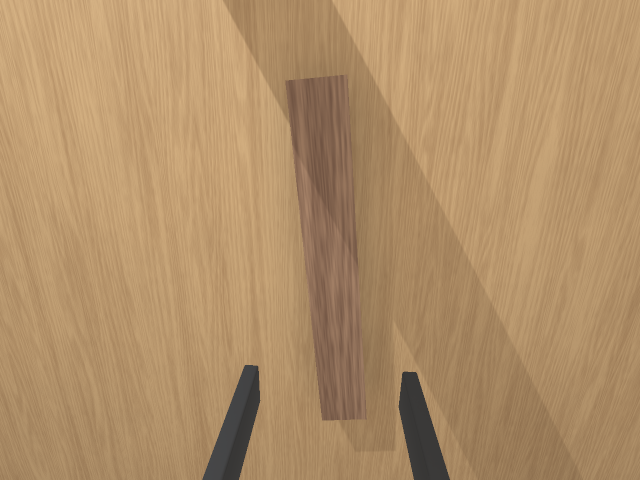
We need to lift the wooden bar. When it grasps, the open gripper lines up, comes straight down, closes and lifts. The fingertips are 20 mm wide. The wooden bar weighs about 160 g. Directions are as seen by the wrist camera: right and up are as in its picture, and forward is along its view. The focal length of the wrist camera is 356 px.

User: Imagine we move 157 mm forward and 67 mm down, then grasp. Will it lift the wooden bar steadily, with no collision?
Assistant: No.
